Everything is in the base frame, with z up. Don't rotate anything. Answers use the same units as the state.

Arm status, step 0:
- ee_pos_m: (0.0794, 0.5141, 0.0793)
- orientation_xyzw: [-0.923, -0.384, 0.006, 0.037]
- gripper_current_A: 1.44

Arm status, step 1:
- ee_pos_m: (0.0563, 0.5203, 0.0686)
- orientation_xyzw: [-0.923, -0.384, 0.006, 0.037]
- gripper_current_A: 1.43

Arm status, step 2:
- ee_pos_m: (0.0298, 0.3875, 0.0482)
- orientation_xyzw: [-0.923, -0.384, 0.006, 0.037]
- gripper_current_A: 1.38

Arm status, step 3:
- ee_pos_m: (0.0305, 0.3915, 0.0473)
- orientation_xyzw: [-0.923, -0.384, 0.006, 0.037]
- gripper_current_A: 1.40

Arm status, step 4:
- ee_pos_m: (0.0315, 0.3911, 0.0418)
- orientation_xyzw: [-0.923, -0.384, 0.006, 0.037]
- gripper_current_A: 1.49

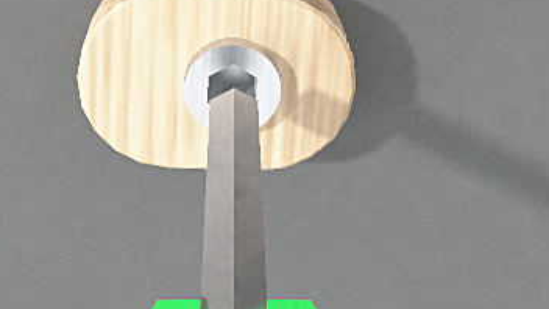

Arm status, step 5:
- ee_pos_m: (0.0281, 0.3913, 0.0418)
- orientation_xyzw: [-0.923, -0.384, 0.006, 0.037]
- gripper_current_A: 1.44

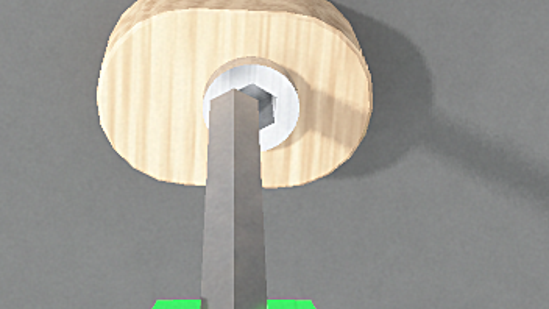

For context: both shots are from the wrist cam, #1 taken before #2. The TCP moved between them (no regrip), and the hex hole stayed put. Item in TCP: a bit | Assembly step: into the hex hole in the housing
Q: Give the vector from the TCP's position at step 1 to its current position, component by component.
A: (-0.0282, -0.1290, -0.0268)

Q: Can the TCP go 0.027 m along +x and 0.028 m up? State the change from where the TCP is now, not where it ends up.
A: (0.0270, 0.0000, 0.0280)
